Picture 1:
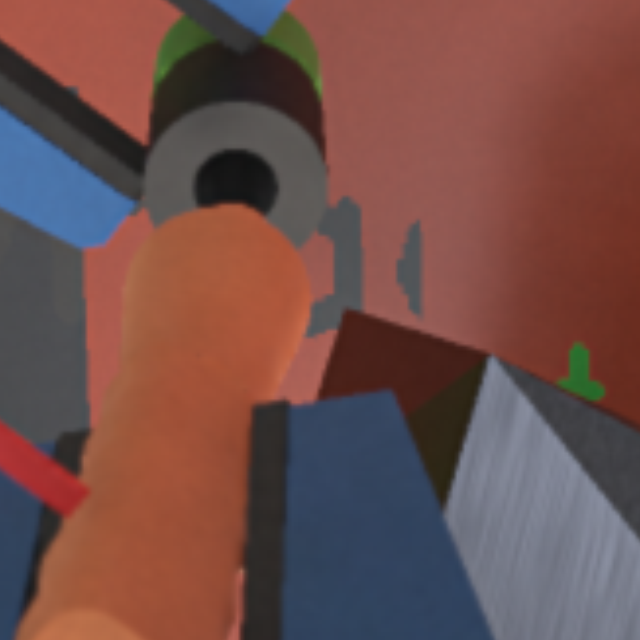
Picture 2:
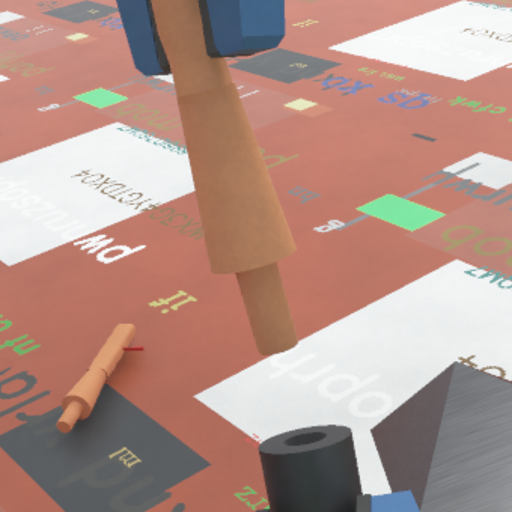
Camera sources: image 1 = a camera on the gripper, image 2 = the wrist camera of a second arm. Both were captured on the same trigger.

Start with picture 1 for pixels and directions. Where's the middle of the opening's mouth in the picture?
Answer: [235, 188]
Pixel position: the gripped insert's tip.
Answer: [232, 243]
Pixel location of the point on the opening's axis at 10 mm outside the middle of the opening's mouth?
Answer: [234, 249]
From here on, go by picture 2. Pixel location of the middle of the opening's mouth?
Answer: [305, 438]
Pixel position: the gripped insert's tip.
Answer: [278, 347]
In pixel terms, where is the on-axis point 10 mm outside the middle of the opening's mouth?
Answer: [291, 363]
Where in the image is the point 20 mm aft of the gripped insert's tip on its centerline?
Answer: [234, 192]
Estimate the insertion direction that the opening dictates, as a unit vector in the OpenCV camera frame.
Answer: [0.16, 0.97, 0.19]
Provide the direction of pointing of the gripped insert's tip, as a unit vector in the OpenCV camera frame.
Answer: [0.24, 0.92, 0.31]
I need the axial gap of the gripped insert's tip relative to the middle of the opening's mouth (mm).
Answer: 12.3 mm
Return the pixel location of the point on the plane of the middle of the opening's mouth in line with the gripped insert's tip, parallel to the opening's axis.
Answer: [296, 442]
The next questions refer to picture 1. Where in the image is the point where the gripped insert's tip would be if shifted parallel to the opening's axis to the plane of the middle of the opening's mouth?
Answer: [233, 168]
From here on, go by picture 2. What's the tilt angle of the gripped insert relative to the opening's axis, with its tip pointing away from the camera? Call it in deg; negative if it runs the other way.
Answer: 7
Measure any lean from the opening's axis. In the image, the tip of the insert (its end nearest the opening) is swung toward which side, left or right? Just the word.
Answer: right
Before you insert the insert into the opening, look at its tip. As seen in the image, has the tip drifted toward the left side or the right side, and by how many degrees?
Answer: The right side, 5 degrees
